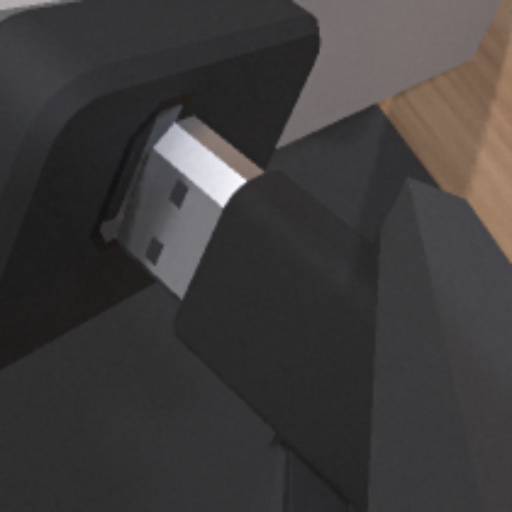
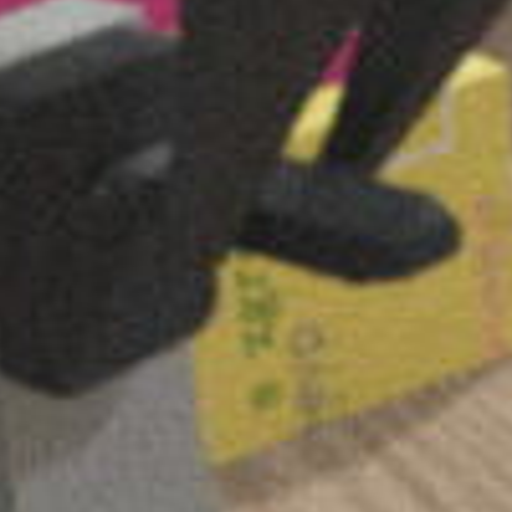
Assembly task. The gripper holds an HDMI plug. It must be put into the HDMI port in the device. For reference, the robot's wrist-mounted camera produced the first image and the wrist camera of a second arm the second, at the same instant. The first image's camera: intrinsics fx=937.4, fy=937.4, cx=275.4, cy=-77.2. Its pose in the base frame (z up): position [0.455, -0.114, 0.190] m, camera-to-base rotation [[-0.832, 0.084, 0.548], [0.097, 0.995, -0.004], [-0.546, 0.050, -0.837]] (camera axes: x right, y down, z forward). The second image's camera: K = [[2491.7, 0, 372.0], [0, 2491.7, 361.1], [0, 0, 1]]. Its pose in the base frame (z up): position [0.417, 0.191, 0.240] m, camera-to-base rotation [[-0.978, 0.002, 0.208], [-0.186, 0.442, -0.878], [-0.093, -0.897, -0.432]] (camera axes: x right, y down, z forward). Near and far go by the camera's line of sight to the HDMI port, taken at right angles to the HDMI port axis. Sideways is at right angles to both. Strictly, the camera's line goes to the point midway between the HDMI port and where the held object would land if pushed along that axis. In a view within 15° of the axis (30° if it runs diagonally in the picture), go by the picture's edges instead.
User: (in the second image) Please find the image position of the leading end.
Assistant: (143, 167)
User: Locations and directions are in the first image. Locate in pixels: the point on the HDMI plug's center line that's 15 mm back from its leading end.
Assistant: (276, 295)
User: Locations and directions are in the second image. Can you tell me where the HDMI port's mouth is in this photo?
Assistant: (135, 166)
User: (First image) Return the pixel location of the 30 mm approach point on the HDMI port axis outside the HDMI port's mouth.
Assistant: (411, 416)
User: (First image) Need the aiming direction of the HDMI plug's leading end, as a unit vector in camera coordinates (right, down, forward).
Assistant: [-0.75, -0.47, 0.46]
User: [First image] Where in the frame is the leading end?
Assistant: (149, 184)
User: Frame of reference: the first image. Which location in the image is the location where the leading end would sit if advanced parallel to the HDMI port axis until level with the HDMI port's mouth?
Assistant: (138, 174)
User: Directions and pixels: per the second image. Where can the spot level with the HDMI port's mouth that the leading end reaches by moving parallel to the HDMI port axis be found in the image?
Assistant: (136, 165)
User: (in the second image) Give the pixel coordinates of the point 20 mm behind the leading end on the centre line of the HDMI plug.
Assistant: (252, 198)
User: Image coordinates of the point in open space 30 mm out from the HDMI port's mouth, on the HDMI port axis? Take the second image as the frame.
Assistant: (299, 213)
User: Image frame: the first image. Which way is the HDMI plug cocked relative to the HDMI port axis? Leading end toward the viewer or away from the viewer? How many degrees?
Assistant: 0°
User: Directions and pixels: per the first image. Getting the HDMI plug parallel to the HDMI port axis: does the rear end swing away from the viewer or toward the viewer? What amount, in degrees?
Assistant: 0°
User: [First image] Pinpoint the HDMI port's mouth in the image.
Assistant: (137, 176)
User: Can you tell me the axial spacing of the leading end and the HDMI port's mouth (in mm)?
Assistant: 1.5 mm
